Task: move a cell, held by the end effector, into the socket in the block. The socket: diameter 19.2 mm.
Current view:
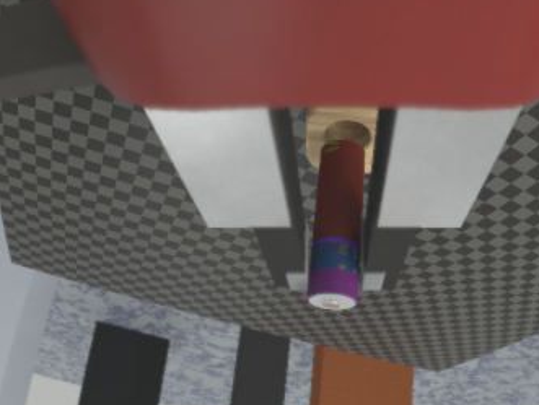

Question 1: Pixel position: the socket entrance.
(347, 138)
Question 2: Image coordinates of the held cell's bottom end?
(343, 152)
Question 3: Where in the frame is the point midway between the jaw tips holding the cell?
(335, 264)
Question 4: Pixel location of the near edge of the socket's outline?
(348, 121)
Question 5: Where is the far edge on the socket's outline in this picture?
(346, 153)
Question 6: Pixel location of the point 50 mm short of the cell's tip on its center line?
(335, 263)
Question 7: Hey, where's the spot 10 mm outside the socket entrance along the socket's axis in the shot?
(346, 155)
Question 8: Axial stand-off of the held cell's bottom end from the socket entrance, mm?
6 mm
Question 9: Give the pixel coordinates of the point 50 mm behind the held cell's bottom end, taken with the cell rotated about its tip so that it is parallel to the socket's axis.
(335, 257)
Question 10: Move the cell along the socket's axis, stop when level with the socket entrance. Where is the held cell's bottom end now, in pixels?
(343, 141)
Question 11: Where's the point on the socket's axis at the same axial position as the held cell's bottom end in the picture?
(346, 148)
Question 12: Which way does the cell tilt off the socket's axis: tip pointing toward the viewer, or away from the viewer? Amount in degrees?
Toward, 6 deg
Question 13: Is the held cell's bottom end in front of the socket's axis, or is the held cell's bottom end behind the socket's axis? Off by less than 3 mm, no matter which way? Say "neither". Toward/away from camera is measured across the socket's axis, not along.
neither
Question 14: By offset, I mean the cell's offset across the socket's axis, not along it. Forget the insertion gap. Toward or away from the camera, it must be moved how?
Toward the camera
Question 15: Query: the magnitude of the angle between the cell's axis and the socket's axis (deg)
6 deg
